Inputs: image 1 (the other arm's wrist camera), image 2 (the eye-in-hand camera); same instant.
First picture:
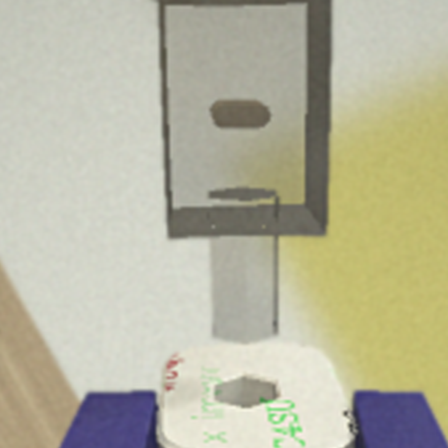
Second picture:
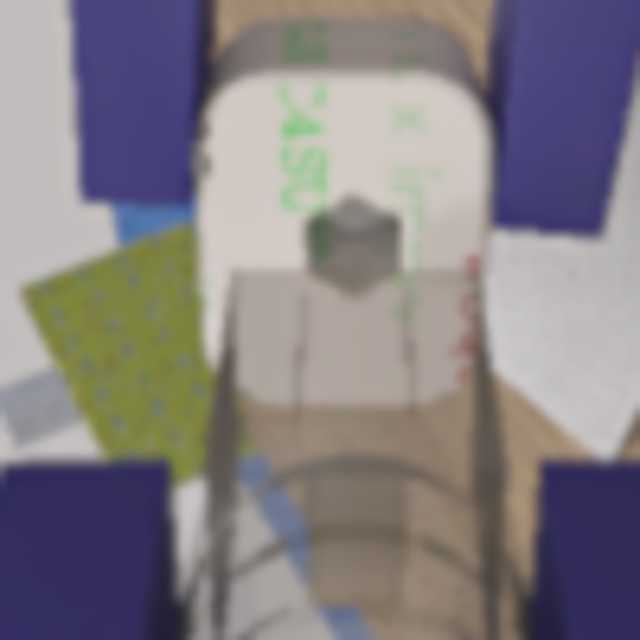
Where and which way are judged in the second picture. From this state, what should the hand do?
It's lined up and straight, so guide it straight in.
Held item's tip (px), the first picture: [244, 331]
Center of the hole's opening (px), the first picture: [245, 389]
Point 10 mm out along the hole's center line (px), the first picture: [244, 313]
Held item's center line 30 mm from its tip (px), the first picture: [241, 71]
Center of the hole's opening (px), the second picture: [354, 248]
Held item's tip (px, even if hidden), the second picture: [355, 290]
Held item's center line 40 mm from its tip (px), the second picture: [355, 610]
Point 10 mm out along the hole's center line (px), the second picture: [355, 303]
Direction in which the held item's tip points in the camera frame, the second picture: [0.01, -0.62, 0.78]
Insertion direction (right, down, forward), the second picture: [0.01, -0.62, 0.78]
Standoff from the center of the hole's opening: 7.8 mm
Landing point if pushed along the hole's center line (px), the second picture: [354, 248]
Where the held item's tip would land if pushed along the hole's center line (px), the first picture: [245, 389]
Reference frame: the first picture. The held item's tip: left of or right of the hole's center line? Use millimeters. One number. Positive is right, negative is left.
0.0
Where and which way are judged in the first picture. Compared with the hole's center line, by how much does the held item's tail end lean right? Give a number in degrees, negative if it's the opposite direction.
0
